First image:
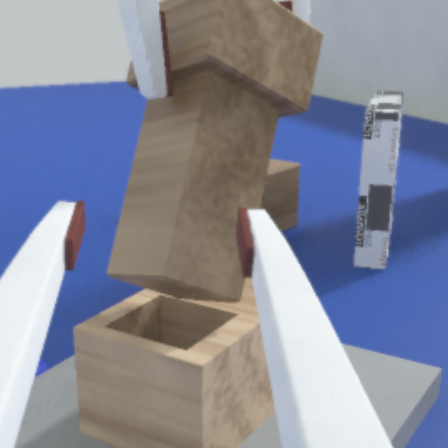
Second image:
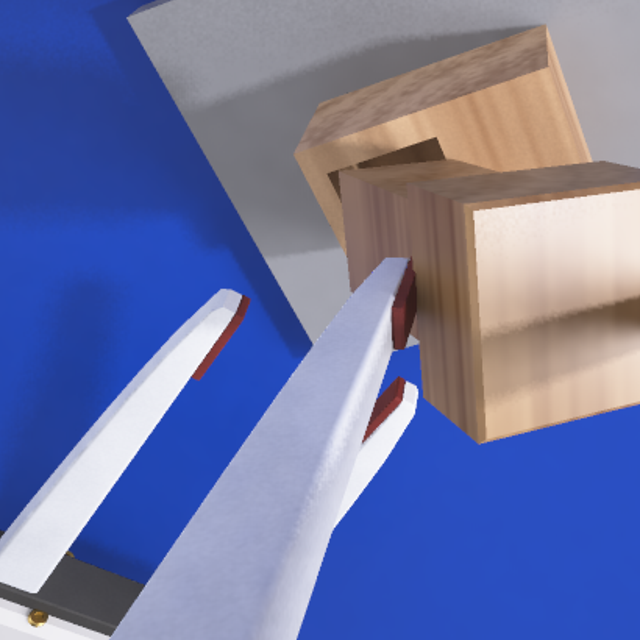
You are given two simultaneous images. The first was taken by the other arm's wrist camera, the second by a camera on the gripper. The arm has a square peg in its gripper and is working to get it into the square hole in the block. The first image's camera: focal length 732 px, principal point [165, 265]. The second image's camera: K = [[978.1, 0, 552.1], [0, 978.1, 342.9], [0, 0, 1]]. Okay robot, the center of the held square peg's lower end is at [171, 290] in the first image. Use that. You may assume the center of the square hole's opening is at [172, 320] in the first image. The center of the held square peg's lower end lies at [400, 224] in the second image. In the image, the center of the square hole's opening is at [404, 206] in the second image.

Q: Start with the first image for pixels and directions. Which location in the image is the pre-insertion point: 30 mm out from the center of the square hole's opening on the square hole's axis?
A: [170, 219]

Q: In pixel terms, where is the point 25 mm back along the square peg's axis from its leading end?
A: [190, 205]

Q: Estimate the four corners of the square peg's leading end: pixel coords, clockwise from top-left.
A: [110, 277], [163, 280], [235, 303], [179, 298]

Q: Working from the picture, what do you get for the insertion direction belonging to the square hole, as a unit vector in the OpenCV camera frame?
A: [0.02, 0.94, 0.34]

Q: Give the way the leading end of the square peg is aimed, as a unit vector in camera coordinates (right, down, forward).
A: [-0.22, 0.97, -0.14]

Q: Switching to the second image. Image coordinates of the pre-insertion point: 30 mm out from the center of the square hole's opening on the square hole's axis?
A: [390, 267]

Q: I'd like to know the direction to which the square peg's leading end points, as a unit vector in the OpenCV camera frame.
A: [-0.48, -0.27, 0.83]

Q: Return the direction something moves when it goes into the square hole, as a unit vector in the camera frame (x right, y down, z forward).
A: [-0.02, -0.55, 0.83]

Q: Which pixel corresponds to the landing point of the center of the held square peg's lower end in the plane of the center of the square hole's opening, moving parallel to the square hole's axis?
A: [405, 206]

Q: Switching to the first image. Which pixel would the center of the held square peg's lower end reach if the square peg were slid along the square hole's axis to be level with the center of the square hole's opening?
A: [172, 320]

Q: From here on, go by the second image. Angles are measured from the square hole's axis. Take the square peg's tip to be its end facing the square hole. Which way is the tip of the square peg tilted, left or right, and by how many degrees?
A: Left, 22 degrees

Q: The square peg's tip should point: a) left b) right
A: b

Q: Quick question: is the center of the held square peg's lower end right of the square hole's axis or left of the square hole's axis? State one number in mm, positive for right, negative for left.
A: 0

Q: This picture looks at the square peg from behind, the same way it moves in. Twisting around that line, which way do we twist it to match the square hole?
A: Counterclockwise.

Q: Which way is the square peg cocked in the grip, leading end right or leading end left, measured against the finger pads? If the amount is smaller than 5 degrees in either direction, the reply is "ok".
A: Left

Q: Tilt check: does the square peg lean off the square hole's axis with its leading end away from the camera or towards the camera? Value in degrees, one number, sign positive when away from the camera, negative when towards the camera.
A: +23

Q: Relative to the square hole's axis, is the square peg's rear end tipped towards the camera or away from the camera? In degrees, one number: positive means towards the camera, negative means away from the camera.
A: +23
